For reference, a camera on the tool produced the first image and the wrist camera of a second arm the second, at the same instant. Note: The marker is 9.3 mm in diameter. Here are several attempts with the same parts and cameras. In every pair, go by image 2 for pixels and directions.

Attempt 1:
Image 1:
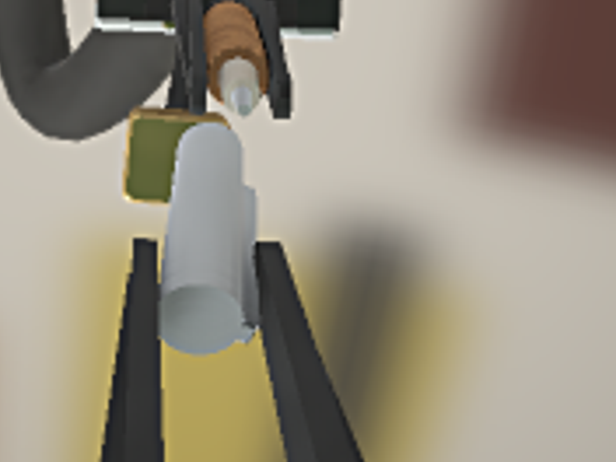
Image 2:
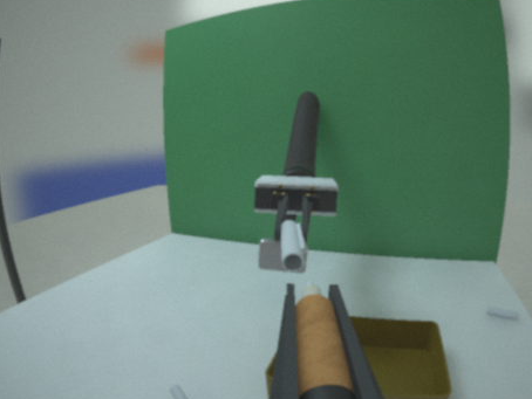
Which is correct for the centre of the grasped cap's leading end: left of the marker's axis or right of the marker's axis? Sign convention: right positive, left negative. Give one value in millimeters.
-8

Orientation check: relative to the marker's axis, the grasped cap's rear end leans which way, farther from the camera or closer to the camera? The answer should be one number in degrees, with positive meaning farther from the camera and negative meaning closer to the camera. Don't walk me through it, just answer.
-6
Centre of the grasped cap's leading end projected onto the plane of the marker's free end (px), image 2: (293, 283)
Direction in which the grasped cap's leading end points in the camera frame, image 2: [0.07, 0.28, -0.96]

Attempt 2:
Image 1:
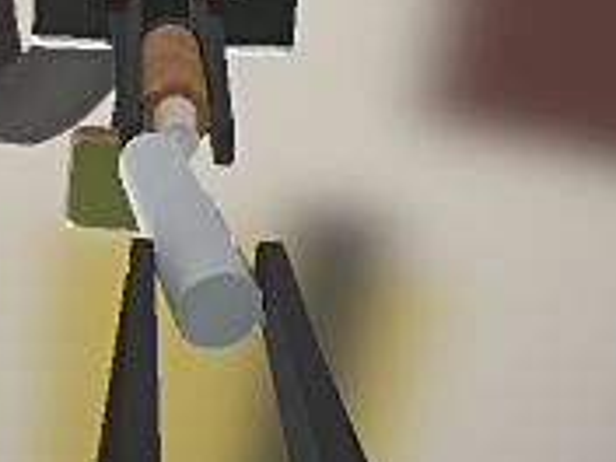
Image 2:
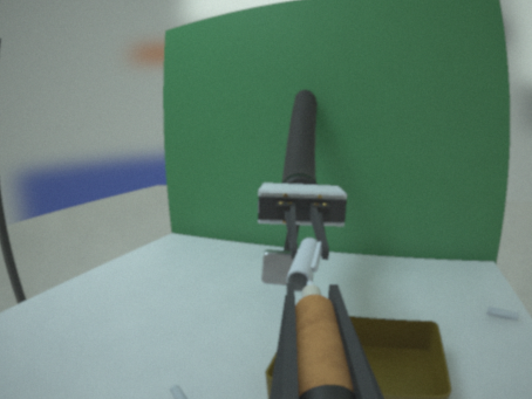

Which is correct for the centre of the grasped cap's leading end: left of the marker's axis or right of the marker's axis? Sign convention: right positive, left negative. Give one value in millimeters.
-6

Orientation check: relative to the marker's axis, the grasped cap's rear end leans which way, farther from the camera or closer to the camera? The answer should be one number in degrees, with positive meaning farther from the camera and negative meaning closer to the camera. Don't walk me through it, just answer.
+1
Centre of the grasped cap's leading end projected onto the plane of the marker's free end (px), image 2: (298, 284)
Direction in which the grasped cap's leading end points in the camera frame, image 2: [-0.15, 0.18, -0.97]

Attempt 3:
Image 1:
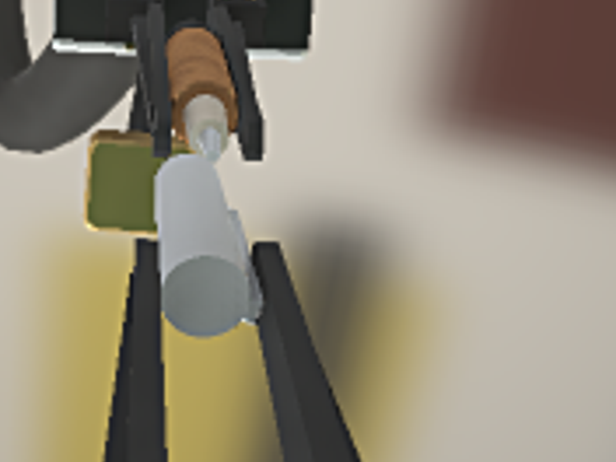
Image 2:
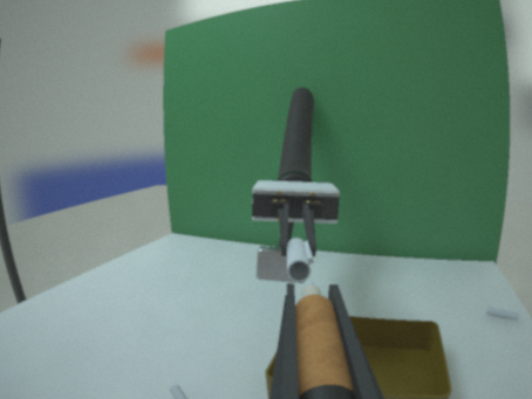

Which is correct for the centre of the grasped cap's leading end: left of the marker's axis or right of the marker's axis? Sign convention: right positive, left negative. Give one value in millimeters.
-5

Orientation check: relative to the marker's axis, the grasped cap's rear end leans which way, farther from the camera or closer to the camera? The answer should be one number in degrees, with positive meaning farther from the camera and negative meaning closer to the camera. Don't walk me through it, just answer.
+6
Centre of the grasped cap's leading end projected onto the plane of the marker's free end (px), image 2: (299, 278)
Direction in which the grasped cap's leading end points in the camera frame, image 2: [0.03, 0.08, -1.00]

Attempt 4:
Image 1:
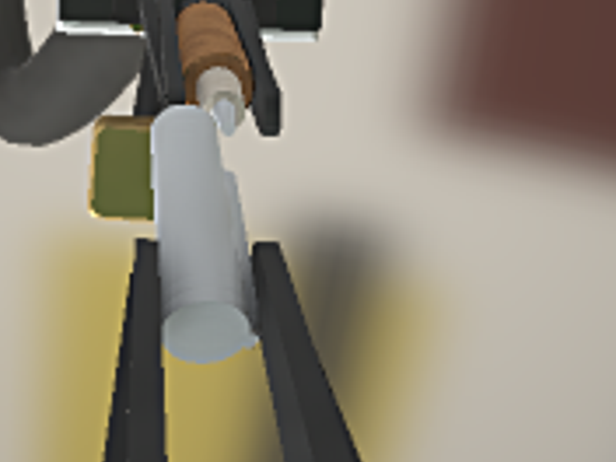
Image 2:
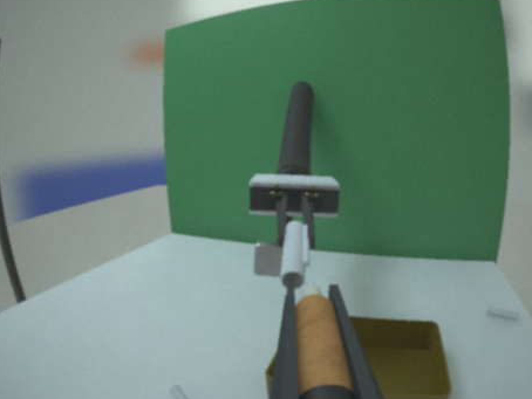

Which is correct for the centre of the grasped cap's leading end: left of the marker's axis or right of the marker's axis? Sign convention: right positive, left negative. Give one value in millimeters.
-8

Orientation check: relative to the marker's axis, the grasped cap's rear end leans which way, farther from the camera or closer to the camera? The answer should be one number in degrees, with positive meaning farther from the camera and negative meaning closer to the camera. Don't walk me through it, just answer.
-12
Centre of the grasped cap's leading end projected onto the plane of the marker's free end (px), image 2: (292, 282)
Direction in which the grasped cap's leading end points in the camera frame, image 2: [-0.02, 0.39, -0.92]

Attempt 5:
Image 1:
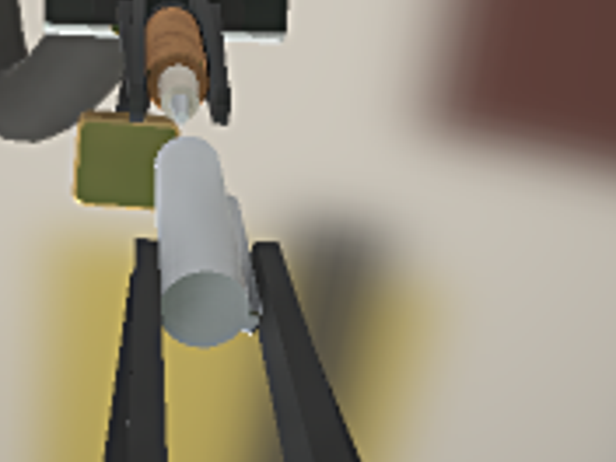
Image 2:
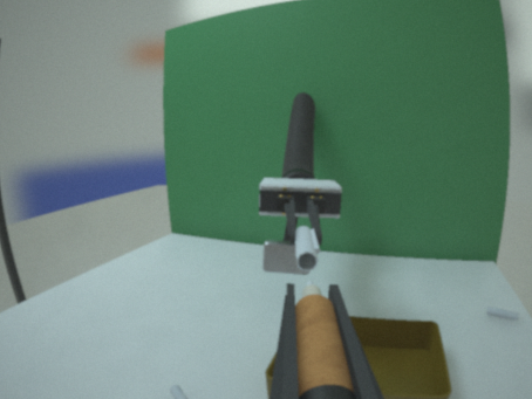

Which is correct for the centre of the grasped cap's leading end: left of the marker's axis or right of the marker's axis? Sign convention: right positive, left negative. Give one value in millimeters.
0

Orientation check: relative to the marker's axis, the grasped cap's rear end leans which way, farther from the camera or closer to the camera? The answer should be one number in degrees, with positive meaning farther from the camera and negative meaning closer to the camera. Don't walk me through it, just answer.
0
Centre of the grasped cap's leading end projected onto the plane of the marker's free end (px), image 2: (310, 283)
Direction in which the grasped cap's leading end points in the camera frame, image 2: [0.02, 0.19, -0.98]
